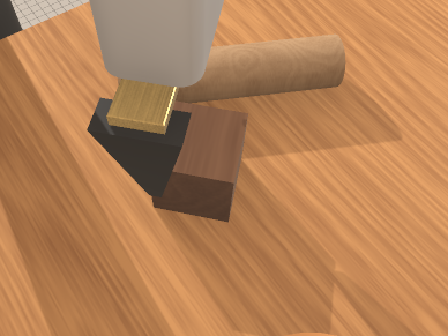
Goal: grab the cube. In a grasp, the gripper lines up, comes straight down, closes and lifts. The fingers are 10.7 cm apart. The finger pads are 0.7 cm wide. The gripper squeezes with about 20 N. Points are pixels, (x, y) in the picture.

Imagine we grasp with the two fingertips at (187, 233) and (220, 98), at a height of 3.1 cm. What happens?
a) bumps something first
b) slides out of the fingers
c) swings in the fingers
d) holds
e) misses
d
